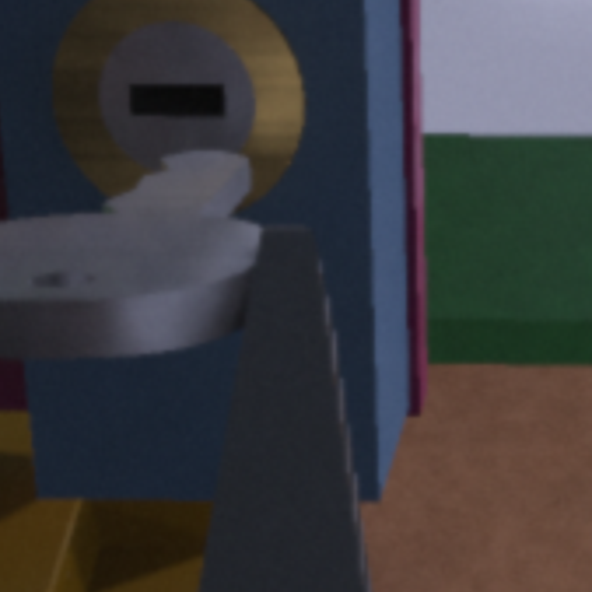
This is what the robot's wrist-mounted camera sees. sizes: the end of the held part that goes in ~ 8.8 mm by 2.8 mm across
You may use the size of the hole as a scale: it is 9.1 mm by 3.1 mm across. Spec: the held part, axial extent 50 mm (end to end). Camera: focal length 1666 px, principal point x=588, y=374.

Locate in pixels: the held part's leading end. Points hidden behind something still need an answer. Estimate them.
x=207, y=166

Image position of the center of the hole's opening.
x=177, y=100

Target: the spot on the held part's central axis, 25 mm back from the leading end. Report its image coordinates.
x=141, y=231

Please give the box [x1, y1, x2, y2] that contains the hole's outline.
[128, 83, 226, 117]

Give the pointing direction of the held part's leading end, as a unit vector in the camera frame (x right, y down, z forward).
[-0.02, -0.32, 0.95]

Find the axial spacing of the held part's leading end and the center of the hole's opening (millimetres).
9.0

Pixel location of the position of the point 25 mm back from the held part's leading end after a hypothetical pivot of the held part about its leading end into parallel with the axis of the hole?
x=135, y=232

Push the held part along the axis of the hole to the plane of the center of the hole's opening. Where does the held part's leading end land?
x=227, y=147

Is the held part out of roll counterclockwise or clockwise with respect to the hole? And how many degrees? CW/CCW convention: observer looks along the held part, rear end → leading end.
1° counterclockwise

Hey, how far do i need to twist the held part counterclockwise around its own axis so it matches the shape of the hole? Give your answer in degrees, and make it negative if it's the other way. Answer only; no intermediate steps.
-1

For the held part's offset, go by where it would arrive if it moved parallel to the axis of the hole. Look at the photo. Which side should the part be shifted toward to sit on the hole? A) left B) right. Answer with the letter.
A

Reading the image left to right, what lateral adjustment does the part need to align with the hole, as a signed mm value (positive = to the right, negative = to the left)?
-4.4 mm

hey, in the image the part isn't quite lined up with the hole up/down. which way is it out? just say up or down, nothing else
down

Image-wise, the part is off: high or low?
Low

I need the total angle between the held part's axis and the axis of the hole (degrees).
1
